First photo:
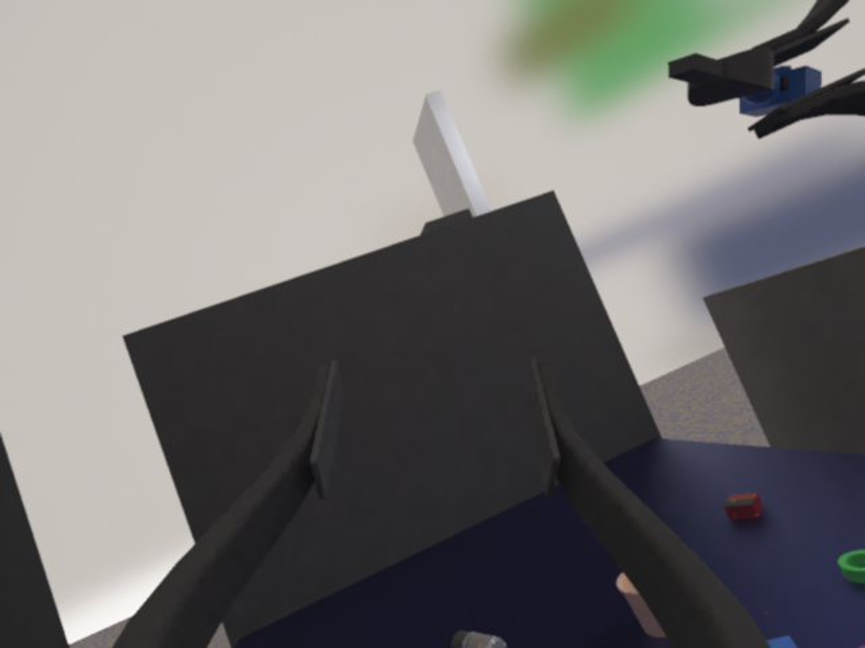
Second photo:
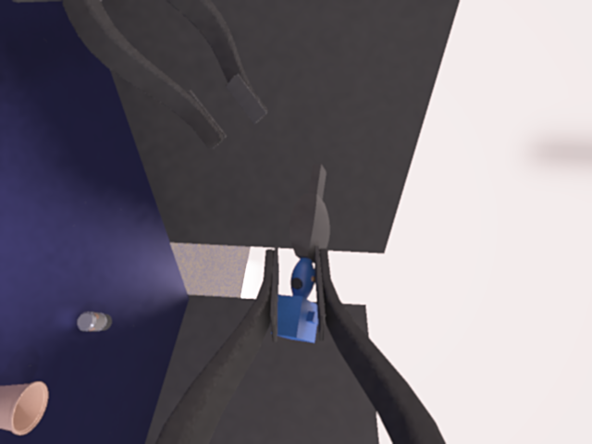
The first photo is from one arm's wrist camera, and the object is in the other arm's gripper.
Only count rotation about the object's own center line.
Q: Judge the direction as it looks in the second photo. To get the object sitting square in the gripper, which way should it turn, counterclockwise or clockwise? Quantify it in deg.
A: clockwise, 21°
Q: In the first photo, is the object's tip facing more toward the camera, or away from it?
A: toward
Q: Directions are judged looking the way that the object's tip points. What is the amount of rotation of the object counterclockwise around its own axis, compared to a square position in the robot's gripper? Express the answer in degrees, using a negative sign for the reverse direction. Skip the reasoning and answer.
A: 21
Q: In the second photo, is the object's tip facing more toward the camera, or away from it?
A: away
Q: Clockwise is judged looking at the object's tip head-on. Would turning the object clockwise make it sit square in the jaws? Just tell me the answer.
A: no
